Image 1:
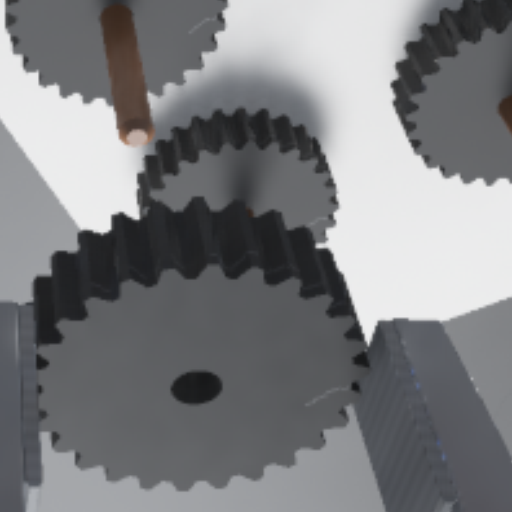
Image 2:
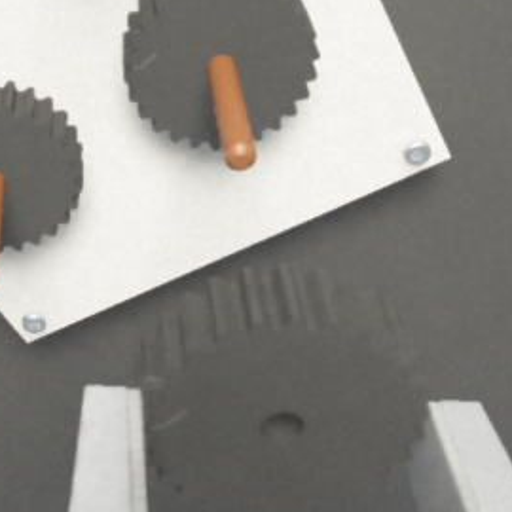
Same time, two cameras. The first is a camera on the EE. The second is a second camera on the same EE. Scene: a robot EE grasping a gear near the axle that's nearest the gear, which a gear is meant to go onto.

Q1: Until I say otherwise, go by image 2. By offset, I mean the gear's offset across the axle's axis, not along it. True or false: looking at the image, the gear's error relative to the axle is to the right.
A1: False
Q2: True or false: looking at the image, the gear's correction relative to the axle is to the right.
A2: True
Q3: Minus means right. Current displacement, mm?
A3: 1.9 mm
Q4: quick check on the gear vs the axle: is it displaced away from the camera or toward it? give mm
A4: away from the camera, 5.7 mm
